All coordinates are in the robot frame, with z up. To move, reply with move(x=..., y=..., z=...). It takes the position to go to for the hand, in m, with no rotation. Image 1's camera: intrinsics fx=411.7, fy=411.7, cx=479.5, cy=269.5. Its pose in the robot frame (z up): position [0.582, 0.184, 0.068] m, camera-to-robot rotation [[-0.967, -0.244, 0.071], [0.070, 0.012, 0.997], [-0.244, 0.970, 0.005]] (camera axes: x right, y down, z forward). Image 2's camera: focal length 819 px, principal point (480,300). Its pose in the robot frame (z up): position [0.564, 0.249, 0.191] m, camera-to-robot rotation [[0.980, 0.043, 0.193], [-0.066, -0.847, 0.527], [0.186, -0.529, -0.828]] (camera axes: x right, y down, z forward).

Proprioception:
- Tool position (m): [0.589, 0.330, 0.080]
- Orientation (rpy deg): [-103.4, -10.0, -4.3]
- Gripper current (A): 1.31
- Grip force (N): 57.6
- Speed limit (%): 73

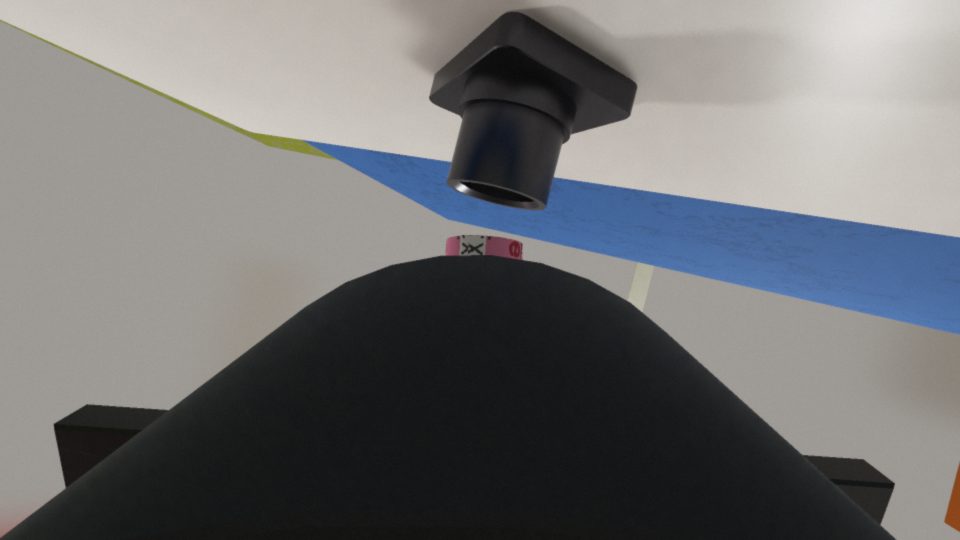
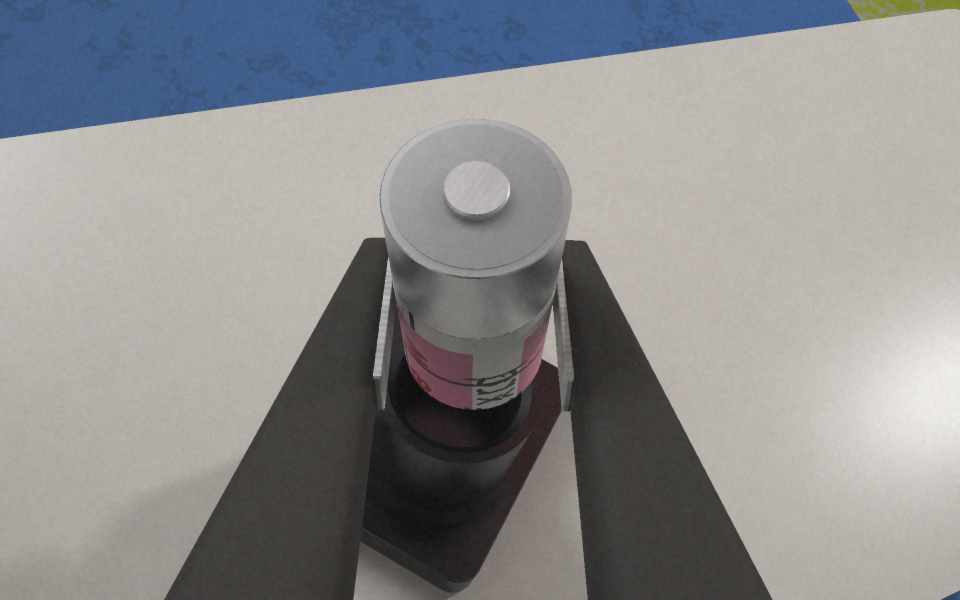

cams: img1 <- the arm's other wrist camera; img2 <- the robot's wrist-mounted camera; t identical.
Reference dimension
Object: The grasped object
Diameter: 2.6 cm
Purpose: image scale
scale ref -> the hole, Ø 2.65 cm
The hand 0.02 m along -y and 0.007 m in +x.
move(x=0.596, y=0.310, z=0.080)
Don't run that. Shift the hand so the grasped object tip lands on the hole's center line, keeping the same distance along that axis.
move(x=0.589, y=0.330, z=0.080)
